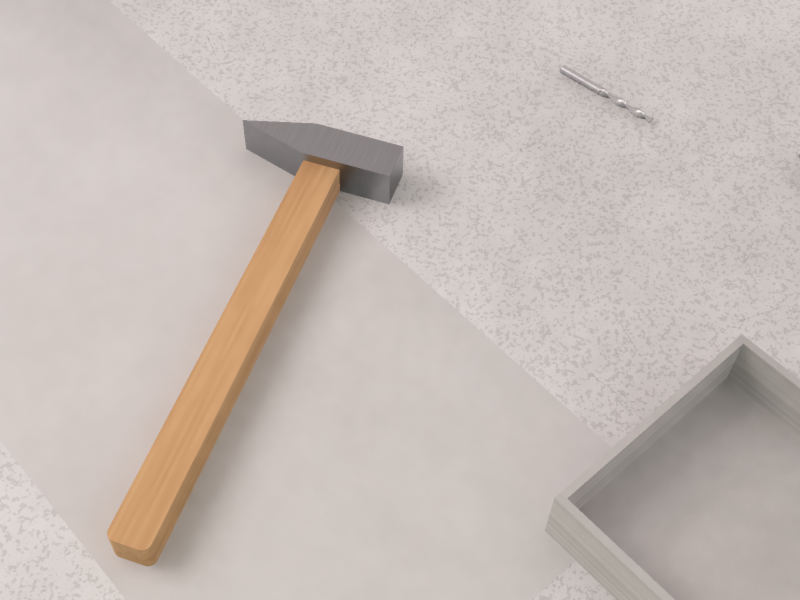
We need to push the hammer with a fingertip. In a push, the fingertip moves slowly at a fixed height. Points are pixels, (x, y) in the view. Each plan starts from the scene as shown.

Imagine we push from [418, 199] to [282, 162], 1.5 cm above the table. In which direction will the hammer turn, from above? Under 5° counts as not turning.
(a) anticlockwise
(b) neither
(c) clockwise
a

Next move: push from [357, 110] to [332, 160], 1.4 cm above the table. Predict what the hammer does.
It slides along with almost no turn.

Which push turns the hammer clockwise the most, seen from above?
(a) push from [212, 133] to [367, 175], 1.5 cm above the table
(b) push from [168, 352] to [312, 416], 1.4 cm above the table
(a)
